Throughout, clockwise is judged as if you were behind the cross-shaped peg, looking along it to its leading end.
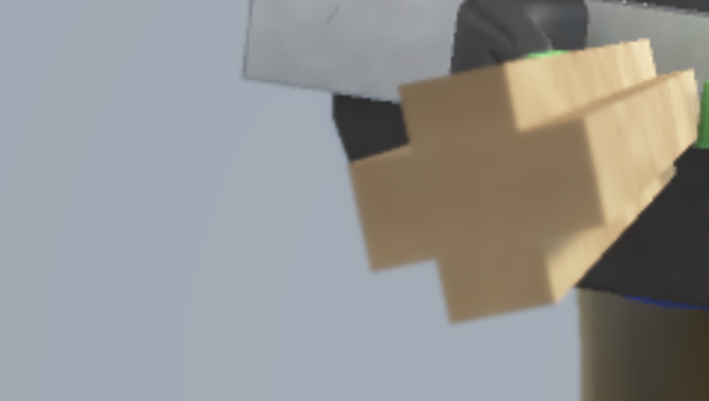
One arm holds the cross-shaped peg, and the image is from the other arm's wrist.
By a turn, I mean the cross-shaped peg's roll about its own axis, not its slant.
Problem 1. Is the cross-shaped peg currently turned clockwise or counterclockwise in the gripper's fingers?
Clockwise
